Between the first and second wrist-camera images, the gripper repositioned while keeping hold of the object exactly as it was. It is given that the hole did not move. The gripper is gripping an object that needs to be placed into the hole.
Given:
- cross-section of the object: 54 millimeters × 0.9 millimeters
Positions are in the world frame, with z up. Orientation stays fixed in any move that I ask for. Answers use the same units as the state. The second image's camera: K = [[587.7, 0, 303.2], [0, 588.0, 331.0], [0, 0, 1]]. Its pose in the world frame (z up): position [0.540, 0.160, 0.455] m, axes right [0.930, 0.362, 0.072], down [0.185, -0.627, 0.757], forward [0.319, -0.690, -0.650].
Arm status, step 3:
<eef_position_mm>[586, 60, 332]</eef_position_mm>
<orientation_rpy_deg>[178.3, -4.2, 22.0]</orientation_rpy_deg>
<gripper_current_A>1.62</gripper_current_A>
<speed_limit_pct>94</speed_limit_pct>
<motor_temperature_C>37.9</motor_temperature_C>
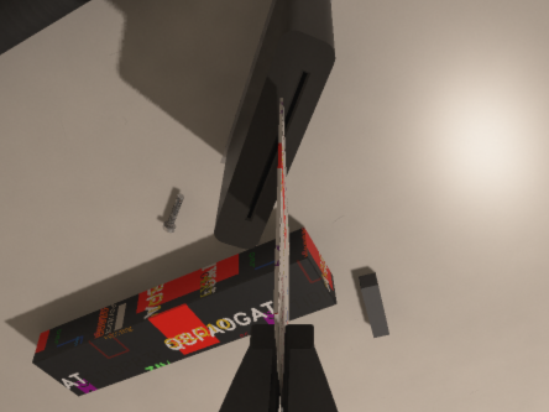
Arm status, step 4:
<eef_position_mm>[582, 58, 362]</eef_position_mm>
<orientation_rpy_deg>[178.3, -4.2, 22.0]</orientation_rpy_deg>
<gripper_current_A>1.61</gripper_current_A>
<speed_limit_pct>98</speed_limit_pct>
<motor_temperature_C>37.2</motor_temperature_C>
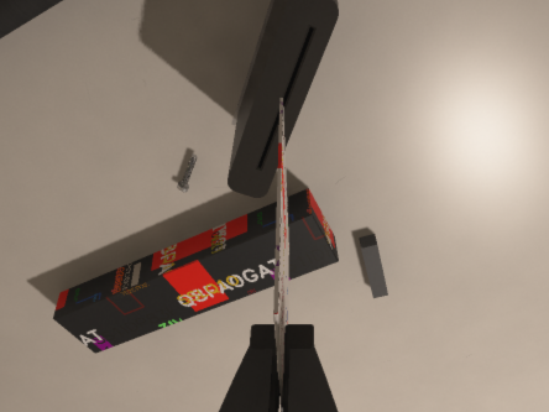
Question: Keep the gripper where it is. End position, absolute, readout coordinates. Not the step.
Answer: [582, 58, 362]

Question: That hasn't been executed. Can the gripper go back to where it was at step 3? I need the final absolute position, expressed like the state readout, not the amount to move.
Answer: [586, 60, 332]

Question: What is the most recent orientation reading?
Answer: [178.3, -4.2, 22.0]
